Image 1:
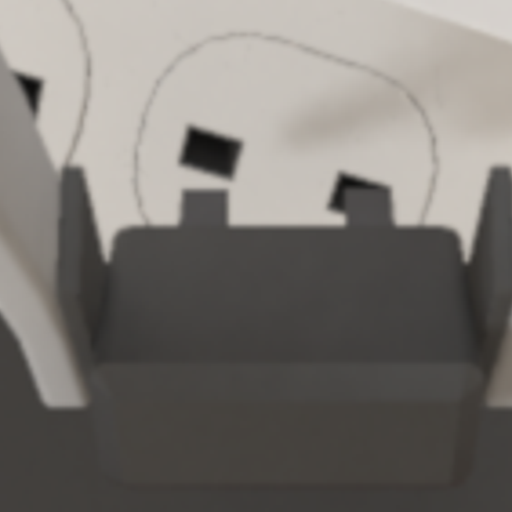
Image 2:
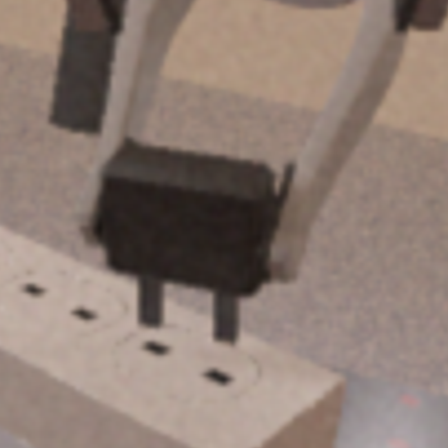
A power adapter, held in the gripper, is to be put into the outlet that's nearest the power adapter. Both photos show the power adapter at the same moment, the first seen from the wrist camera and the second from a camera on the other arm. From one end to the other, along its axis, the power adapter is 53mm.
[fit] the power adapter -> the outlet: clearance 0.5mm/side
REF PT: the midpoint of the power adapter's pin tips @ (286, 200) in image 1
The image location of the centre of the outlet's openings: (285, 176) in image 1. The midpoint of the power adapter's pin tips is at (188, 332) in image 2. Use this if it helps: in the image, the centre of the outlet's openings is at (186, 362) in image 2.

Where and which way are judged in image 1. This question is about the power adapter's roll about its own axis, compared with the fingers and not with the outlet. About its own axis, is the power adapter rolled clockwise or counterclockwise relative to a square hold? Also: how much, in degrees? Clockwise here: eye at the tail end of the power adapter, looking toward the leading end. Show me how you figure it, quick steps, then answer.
Across its leading end, its midline runs from (182, 200) to (390, 200)
Square in the fingers, that would run from (182, 200) to (390, 200)
So it's rolled about 0°
Answer: 0°

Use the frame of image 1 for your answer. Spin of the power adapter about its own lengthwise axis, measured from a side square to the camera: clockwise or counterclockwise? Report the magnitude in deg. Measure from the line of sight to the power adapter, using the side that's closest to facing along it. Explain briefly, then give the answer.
Across its leading end, its midline runs from (182, 200) to (390, 200)
Square to the camera, that would run from (182, 200) to (390, 200)
So it's rolled about 0°
Answer: 0°

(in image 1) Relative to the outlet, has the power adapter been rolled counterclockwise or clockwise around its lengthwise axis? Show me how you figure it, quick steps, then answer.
Across its leading end, its midline runs from (182, 200) to (390, 200)
Matched to the outlet, that would run from (186, 170) to (384, 230)
So it's rolled about 18° counterclockwise
Answer: counterclockwise

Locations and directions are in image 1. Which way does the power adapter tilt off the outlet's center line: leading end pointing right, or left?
right

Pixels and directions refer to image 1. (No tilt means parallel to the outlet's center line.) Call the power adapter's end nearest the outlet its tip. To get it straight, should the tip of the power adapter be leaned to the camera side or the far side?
Lean it 8° to the far side.

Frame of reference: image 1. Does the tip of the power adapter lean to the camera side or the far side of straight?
It leans to the camera side, by 8°.

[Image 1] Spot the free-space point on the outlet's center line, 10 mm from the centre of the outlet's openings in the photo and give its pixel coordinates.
(288, 202)

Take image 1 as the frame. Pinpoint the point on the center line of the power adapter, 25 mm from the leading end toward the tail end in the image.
(286, 303)

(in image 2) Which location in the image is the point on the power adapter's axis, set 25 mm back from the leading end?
(187, 256)

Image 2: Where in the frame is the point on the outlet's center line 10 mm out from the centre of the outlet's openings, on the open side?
(189, 331)

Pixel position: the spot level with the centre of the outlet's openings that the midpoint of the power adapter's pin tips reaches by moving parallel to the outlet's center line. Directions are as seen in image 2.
(185, 362)

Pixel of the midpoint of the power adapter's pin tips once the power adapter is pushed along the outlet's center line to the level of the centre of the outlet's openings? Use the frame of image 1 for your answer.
(283, 176)

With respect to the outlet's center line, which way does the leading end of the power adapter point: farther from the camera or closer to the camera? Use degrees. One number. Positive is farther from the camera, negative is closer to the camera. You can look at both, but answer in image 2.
7

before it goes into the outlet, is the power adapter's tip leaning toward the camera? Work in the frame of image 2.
no
